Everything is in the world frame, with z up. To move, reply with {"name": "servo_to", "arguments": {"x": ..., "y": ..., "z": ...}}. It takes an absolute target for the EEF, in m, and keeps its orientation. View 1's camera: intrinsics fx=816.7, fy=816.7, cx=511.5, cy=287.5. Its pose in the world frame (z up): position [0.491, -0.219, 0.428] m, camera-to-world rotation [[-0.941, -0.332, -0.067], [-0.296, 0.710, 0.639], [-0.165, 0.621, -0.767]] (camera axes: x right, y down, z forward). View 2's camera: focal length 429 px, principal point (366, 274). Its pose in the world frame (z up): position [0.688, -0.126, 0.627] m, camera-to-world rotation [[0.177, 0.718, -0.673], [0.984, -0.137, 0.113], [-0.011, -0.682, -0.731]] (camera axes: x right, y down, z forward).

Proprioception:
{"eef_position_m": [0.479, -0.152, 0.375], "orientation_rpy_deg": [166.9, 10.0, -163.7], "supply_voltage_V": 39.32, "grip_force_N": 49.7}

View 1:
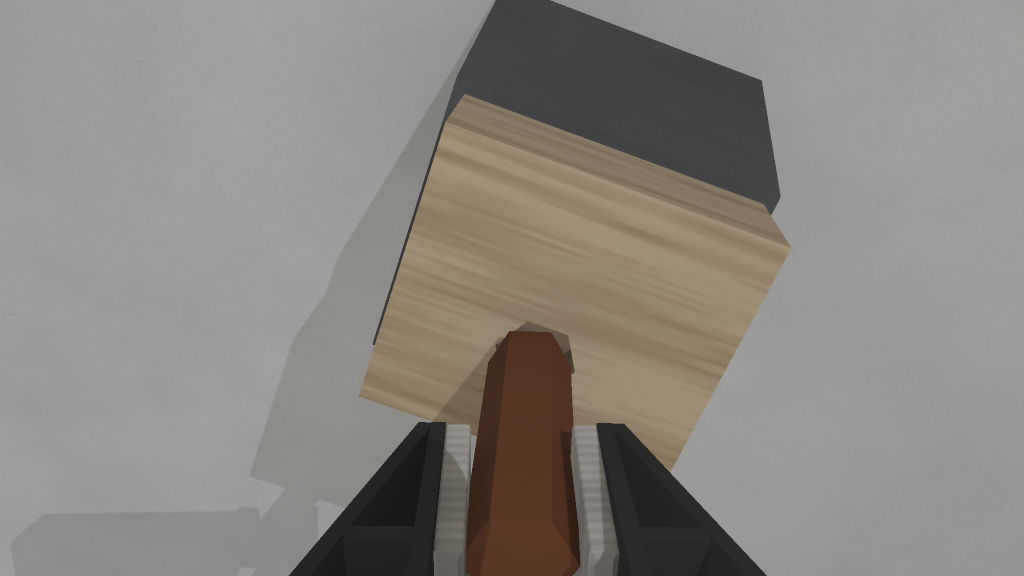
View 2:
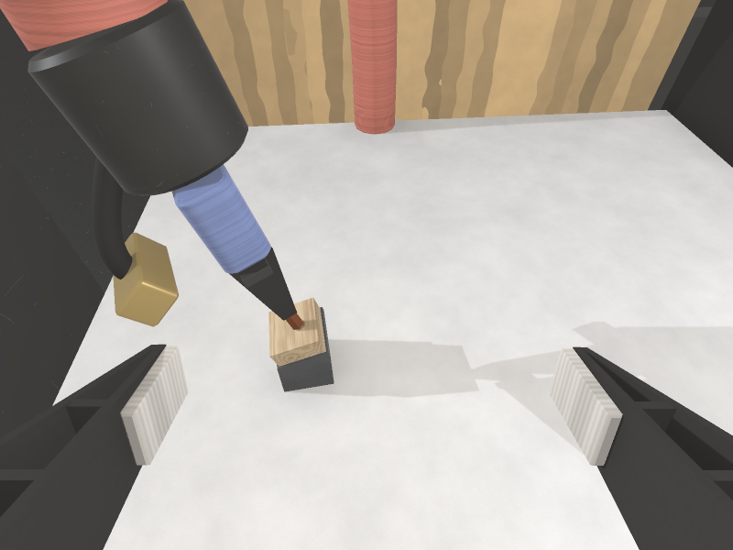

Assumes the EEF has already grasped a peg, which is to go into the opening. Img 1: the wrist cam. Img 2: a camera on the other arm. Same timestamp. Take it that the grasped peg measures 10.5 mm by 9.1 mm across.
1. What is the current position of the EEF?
[0.479, -0.152, 0.375]
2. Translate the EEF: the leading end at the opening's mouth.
{"name": "servo_to", "arguments": {"x": 0.478, "y": -0.151, "z": 0.373}}
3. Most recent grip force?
49.7 N
